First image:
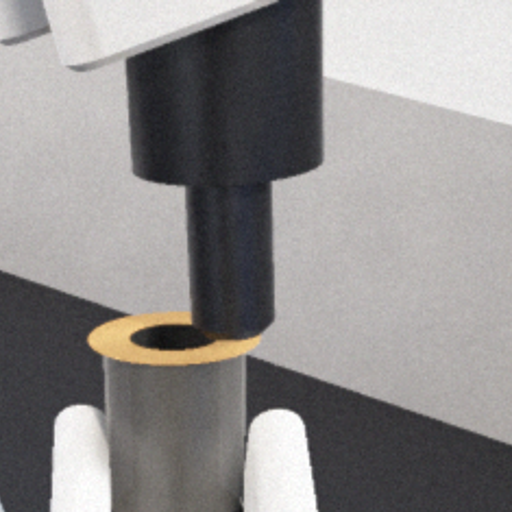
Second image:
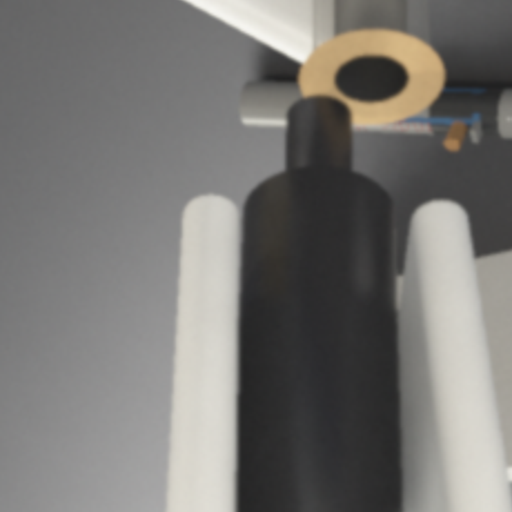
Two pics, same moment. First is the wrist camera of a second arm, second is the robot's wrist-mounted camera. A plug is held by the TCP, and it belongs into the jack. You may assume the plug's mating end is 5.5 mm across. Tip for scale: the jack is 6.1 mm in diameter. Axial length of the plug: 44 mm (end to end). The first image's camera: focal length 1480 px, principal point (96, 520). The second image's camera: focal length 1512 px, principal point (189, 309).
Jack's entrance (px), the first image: (174, 337)
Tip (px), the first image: (233, 331)
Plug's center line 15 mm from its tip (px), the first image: (225, 98)
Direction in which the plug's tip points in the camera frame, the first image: [0.07, 0.90, 0.43]
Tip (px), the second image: (319, 109)
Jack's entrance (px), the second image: (371, 78)
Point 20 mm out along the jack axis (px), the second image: (374, 284)
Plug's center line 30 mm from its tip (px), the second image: (316, 424)
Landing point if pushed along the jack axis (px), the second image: (319, 98)
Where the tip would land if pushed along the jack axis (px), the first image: (233, 349)
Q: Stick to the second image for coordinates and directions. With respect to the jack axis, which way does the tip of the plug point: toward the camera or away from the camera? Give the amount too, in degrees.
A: Away, 3 degrees
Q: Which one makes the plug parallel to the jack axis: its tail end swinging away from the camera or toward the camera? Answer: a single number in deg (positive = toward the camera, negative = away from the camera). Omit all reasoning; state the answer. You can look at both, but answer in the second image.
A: -3
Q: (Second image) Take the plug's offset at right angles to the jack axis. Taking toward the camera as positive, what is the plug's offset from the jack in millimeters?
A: -2.3 mm
